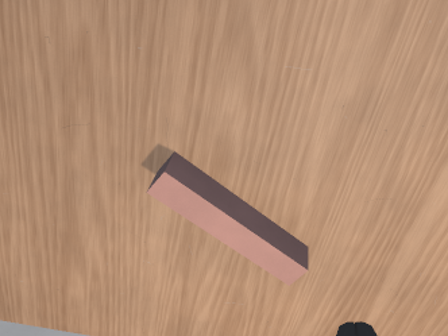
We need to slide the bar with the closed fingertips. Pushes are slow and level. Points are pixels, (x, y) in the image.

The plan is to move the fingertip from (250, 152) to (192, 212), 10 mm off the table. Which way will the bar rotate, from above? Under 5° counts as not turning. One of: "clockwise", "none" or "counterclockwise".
counterclockwise
